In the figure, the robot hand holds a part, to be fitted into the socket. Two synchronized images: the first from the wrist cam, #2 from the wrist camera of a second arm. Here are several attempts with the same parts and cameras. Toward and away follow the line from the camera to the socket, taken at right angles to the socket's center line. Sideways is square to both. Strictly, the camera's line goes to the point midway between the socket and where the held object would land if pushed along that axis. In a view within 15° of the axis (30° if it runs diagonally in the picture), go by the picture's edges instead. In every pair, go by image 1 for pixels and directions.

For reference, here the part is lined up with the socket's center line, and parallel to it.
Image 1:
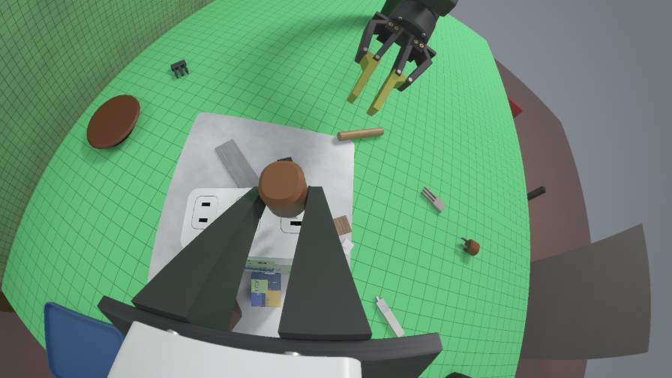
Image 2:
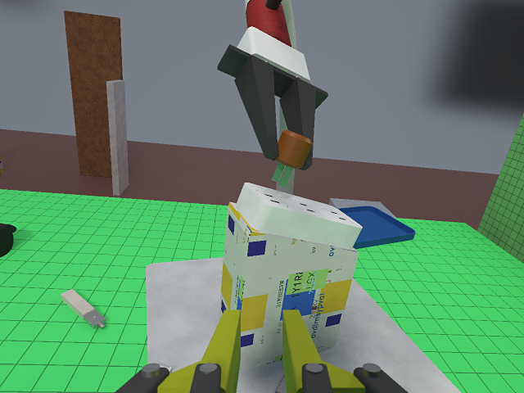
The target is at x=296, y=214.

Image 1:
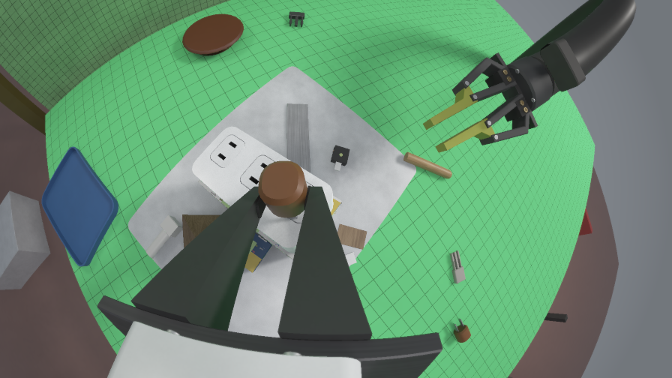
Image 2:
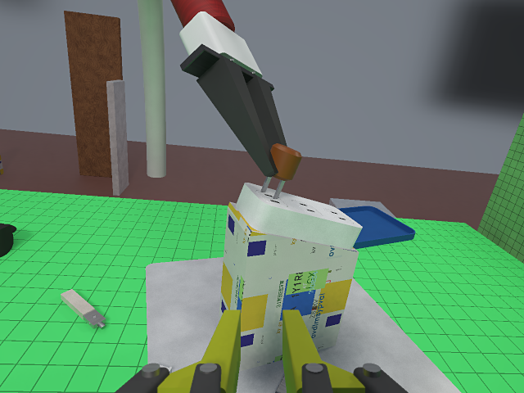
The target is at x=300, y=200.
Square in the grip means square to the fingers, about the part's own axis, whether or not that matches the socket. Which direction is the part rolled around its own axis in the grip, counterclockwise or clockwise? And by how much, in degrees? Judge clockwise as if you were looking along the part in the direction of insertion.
0 deg
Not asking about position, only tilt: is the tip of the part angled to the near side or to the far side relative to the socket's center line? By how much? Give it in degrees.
0 deg
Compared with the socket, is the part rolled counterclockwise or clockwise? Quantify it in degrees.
counterclockwise, 34 deg
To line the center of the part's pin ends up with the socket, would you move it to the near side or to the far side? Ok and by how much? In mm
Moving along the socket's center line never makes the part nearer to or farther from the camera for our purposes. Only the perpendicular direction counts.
far side, 3.0 mm
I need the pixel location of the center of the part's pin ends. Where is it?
x=293, y=208
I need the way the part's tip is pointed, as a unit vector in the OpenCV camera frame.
[0.00, 0.40, 0.92]
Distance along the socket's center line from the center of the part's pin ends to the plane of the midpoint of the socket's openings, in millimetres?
0.1 mm

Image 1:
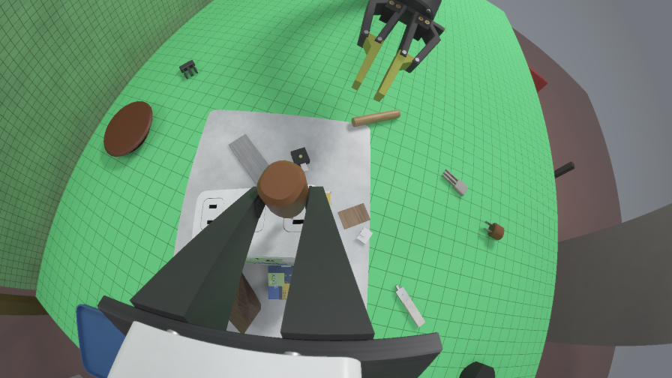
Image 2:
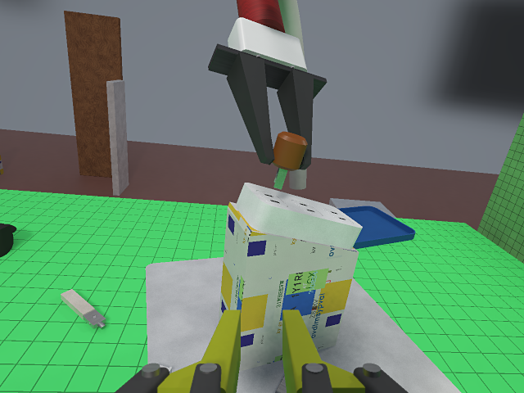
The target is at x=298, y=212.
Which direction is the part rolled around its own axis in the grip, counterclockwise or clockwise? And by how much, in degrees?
clockwise, 25 deg
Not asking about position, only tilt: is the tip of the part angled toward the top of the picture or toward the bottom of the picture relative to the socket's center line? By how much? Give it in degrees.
down, 4 deg
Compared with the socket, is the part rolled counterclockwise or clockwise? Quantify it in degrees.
clockwise, 25 deg
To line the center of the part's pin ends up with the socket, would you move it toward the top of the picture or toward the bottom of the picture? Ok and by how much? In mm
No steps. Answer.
down, 0.1 mm
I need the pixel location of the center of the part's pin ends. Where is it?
x=293, y=208
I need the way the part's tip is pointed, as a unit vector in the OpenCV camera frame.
[0.00, 0.40, 0.92]
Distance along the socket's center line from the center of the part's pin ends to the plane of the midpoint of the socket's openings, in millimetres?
11.4 mm

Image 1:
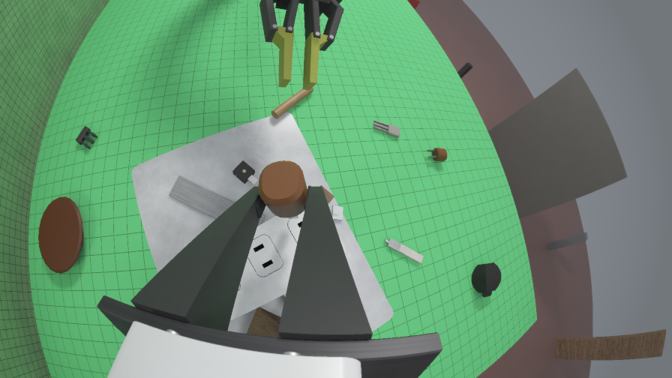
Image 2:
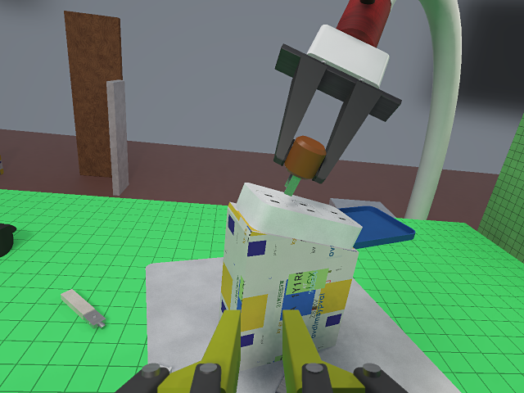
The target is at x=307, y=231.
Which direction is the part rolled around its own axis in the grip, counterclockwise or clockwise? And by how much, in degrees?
counterclockwise, 6 deg
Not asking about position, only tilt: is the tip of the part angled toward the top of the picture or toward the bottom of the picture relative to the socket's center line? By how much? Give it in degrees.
down, 13 deg
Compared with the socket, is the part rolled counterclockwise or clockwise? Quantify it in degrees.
clockwise, 25 deg
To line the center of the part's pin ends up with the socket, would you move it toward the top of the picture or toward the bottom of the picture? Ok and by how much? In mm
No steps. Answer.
down, 14.2 mm
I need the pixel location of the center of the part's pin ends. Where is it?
x=293, y=208
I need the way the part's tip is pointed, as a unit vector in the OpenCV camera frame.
[0.00, 0.40, 0.92]
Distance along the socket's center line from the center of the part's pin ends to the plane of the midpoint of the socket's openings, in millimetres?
13.3 mm
